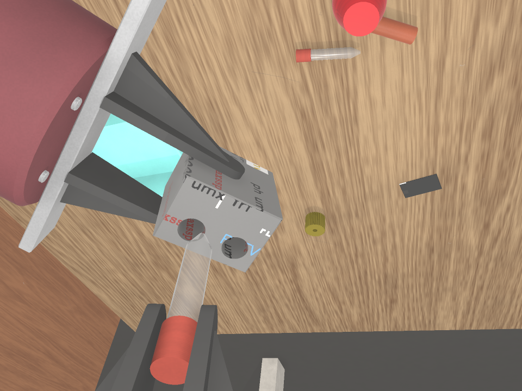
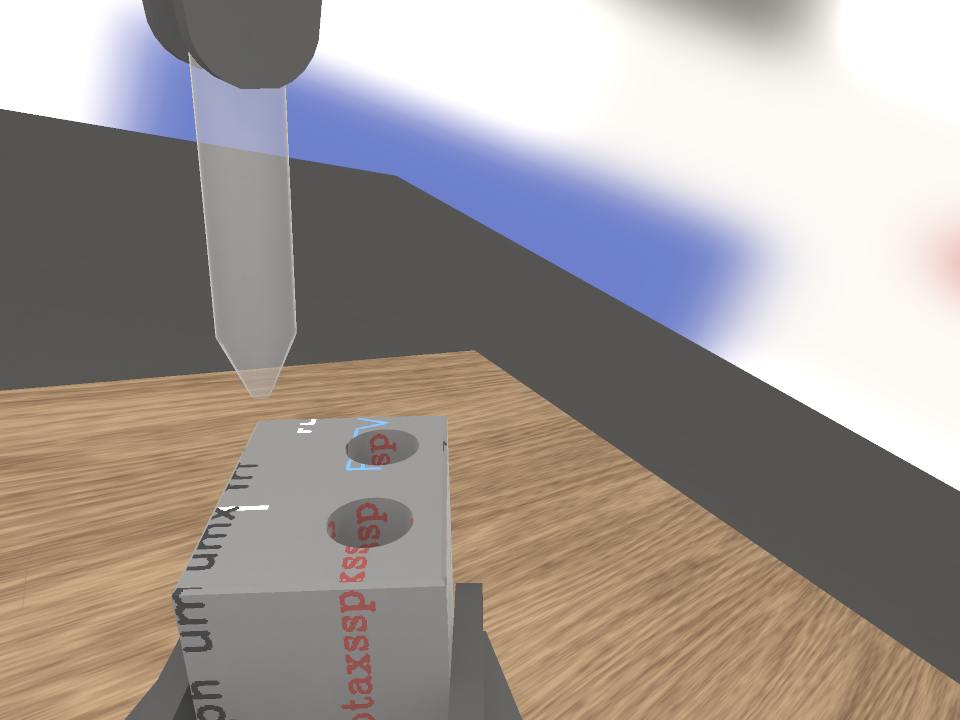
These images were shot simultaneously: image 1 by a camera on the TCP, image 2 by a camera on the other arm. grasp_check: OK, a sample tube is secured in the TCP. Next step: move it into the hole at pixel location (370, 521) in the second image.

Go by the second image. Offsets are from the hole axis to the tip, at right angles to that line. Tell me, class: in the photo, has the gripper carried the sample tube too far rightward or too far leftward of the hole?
It has carried it too far leftward.
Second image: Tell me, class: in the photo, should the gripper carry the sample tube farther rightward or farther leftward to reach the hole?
It should carry it farther rightward.
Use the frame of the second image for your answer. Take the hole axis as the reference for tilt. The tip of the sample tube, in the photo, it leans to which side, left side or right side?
left
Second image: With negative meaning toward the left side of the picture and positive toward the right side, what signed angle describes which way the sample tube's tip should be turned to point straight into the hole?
+3°
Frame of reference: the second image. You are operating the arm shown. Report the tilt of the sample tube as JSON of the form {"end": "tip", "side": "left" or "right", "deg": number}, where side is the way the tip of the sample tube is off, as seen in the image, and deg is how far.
{"end": "tip", "side": "left", "deg": 3}
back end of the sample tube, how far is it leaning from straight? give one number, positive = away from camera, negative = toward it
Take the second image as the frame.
-4°
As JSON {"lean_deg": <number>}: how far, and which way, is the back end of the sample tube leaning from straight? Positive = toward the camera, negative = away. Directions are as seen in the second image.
{"lean_deg": 4}
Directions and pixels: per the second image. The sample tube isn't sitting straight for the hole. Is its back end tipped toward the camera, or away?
Toward
